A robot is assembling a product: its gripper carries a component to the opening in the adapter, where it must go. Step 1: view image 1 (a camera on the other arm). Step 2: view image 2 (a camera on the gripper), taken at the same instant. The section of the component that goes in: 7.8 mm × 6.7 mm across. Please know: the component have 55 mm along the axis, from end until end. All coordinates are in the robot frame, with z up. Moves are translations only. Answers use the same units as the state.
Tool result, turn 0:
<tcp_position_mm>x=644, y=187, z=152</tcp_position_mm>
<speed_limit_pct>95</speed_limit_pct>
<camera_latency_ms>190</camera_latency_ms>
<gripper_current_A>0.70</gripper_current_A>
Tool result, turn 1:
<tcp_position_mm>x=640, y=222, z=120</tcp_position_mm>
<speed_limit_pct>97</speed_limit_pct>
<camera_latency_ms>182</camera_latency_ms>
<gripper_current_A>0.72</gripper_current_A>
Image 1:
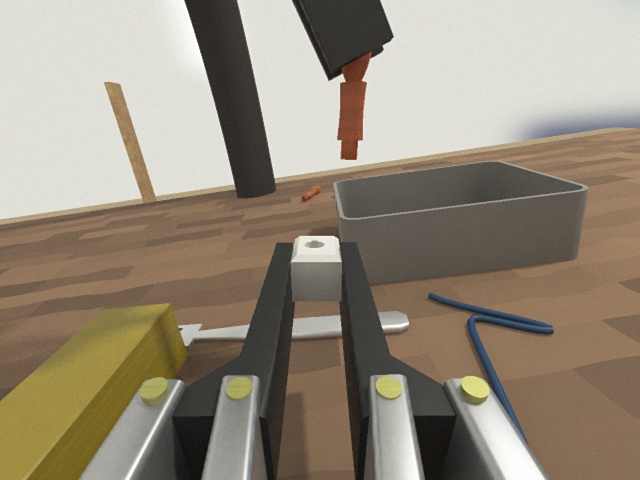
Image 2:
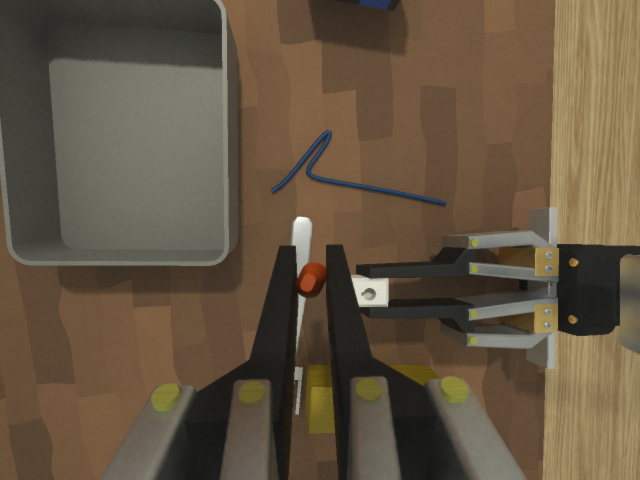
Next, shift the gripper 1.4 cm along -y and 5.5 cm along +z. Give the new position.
x=640, y=208, z=175
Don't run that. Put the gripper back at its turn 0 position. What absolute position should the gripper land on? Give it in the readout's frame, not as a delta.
x=644, y=187, z=152
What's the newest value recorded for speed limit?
97%
